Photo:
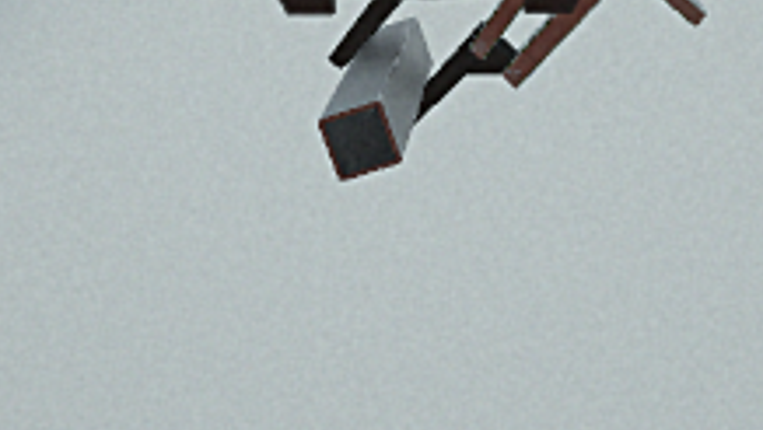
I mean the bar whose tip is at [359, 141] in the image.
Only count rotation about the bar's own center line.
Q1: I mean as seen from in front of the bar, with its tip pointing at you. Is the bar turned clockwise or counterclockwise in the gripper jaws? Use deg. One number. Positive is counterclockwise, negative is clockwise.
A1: -30
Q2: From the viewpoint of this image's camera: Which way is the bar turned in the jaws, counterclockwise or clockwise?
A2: Clockwise
